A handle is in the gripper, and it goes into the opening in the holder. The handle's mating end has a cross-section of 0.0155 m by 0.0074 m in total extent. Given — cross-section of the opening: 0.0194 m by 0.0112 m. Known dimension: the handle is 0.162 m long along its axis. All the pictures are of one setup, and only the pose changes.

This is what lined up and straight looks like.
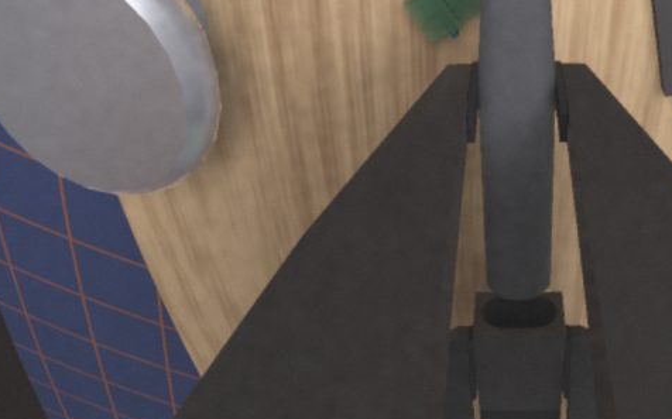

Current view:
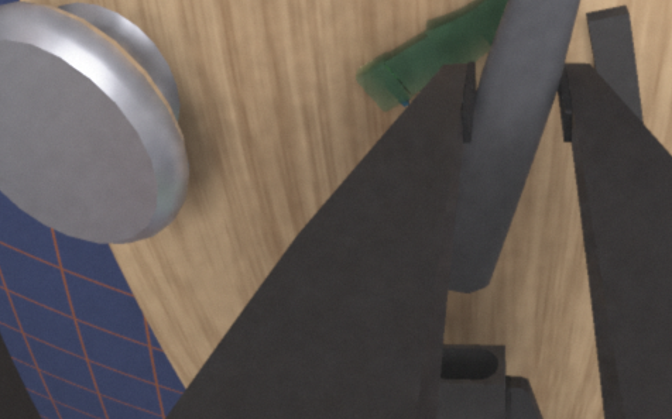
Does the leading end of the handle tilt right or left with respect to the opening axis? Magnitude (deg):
left, 15 deg
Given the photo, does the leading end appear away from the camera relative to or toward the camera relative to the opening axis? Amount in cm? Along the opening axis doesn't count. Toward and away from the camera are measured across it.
away, 0.18 cm
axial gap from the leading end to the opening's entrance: 3.11 cm

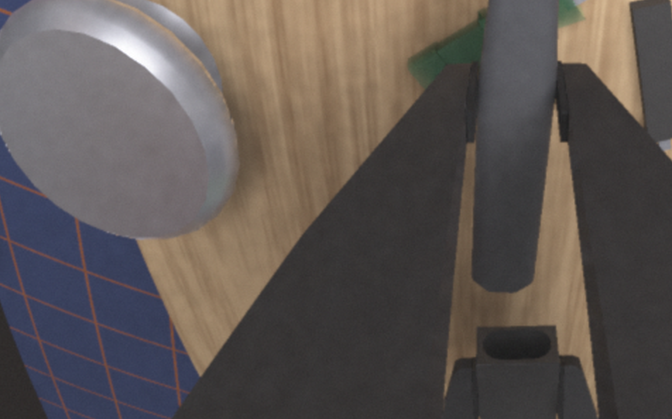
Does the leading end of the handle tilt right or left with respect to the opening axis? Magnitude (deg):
left, 4 deg
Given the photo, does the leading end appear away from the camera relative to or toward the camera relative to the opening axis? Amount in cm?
toward, 0.37 cm
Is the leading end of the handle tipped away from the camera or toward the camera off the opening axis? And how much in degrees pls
away, 3 deg
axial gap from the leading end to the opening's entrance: 2.83 cm

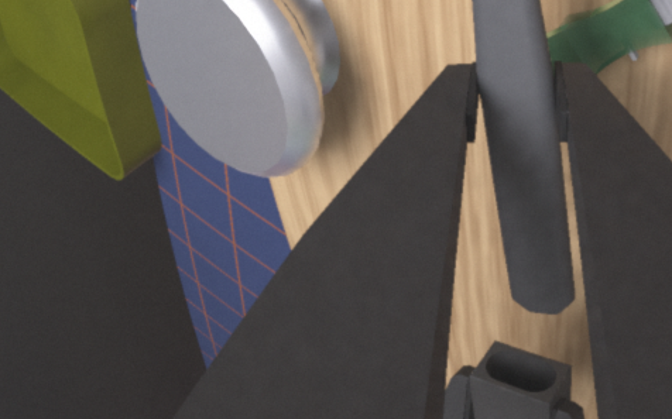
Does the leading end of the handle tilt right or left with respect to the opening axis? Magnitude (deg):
right, 5 deg
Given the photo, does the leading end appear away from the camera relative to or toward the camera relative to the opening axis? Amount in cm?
toward, 0.02 cm
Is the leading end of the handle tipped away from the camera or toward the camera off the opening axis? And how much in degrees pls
toward, 5 deg
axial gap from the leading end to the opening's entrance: 2.53 cm

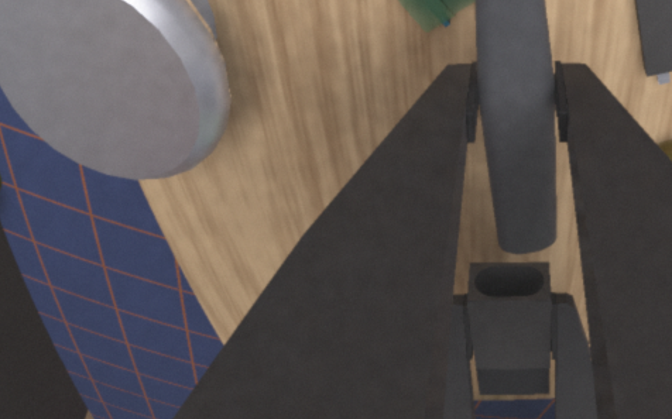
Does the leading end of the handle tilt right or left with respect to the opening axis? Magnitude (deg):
right, 2 deg
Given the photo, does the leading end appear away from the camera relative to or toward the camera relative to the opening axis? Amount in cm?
away, 0.12 cm
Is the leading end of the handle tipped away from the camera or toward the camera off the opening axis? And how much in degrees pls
away, 11 deg
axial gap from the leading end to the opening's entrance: 1.33 cm

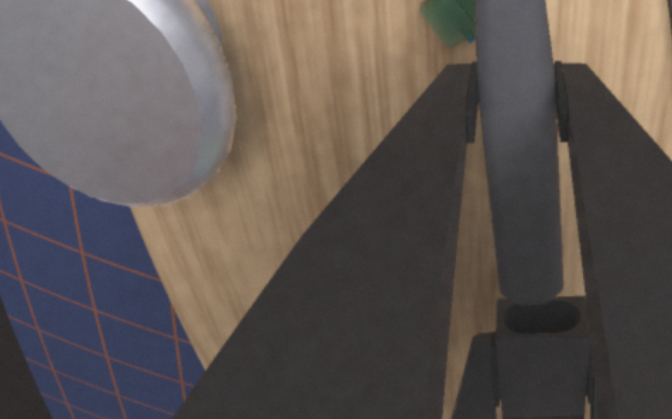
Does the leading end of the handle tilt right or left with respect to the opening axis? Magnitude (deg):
right, 2 deg
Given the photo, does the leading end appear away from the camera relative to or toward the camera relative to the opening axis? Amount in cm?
toward, 0.02 cm
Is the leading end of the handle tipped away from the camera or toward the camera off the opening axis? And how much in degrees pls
toward, 1 deg
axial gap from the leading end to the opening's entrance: 0.72 cm

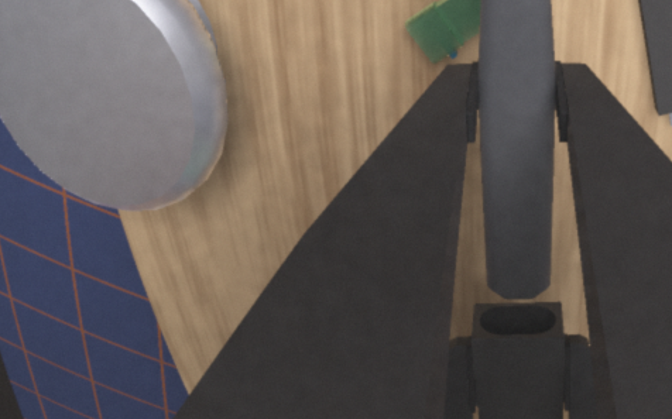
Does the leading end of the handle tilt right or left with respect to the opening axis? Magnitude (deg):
left, 1 deg
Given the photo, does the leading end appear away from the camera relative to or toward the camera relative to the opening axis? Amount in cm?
away, 0.02 cm
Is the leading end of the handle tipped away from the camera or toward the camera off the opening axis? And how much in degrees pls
away, 7 deg
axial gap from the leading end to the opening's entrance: 0.90 cm

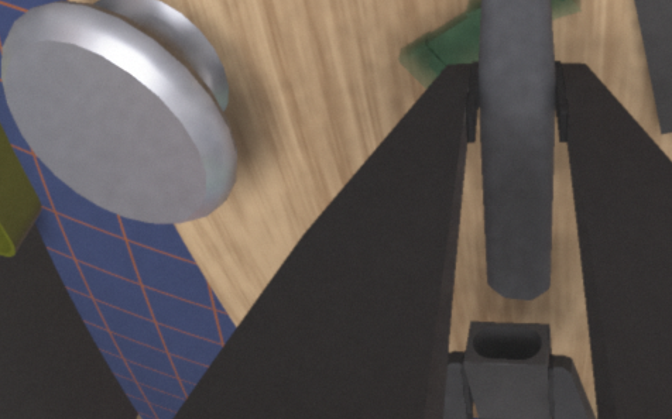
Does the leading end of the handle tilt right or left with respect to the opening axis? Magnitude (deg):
left, 4 deg
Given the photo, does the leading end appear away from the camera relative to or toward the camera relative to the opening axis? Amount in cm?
toward, 0.31 cm
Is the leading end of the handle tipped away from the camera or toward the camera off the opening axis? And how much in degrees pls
toward, 6 deg
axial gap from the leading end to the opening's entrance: 2.72 cm
